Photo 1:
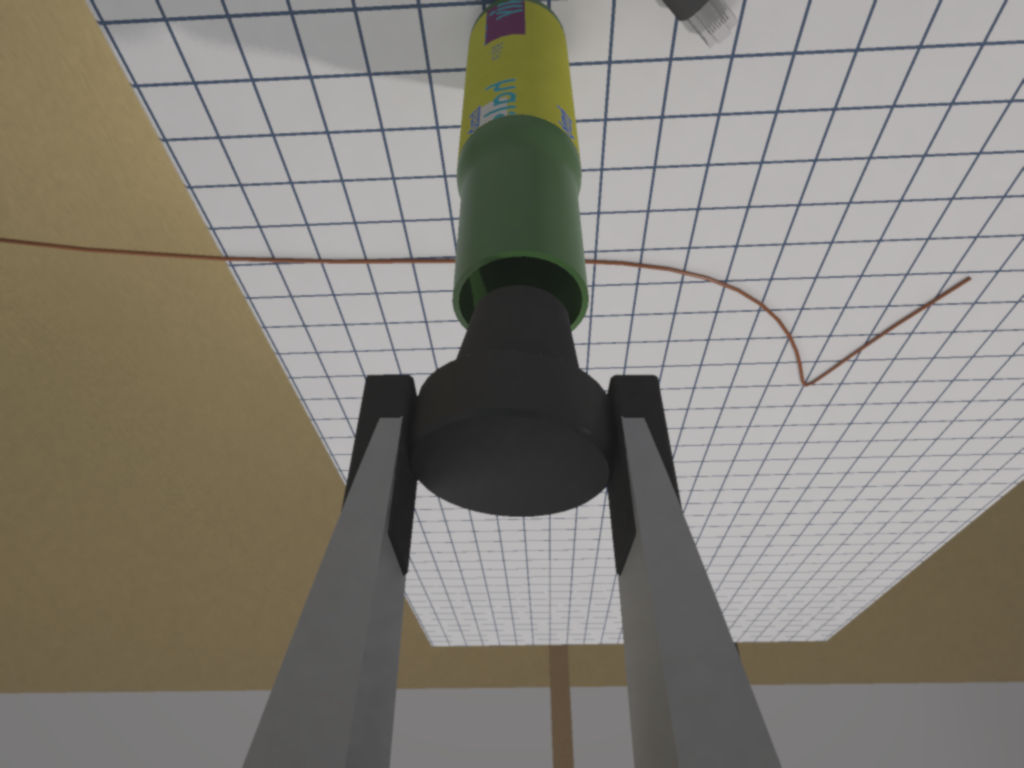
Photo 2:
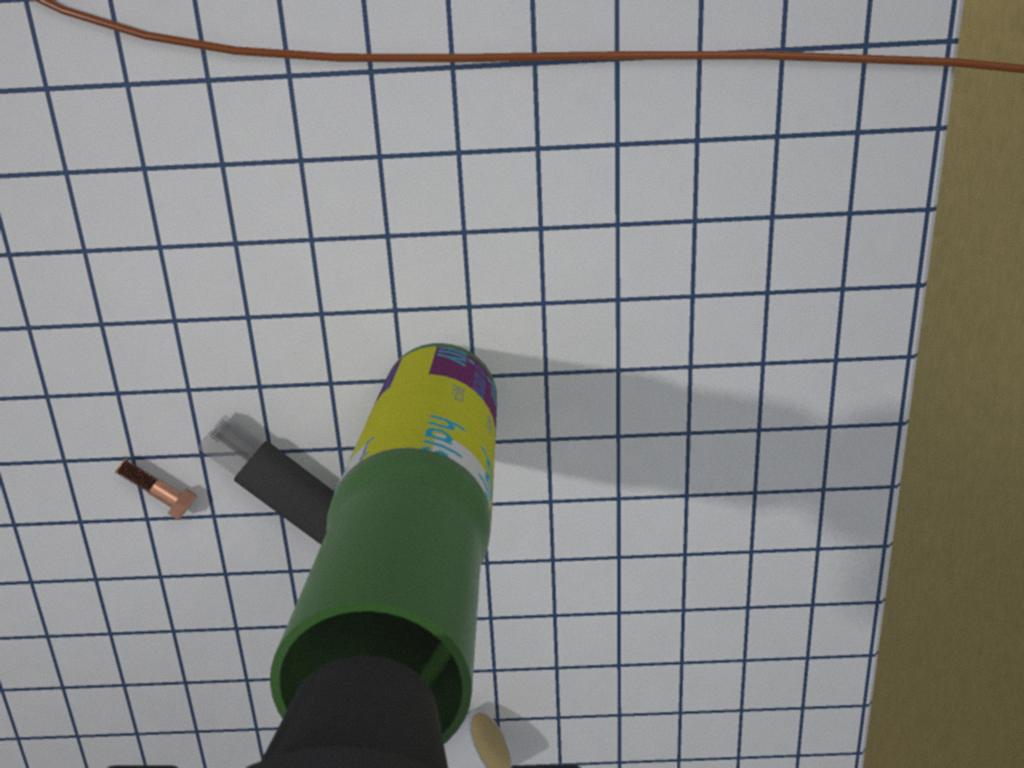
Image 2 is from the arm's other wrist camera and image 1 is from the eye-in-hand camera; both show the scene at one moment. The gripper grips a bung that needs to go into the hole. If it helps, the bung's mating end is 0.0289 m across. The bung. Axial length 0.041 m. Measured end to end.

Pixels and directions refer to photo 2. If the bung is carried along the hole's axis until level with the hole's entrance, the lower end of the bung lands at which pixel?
(371, 688)
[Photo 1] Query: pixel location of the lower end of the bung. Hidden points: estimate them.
(520, 320)
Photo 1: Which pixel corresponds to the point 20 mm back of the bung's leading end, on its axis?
(515, 388)
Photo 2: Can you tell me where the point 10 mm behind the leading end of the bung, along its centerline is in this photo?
(357, 765)
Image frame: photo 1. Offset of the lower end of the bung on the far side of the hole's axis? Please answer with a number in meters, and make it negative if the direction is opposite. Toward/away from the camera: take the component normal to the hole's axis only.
-0.0002
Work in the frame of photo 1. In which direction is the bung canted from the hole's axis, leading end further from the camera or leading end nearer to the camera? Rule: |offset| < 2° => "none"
none
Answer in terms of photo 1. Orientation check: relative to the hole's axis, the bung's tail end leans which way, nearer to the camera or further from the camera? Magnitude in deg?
0°
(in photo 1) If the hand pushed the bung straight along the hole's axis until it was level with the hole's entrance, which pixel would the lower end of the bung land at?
(520, 303)
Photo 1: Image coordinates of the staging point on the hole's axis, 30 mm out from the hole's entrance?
(521, 405)
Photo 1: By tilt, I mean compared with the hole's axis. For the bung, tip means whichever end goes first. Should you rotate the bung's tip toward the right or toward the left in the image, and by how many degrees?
Toward the left, 4°
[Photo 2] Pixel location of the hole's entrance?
(371, 687)
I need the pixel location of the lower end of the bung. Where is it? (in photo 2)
(365, 714)
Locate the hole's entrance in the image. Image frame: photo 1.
(520, 304)
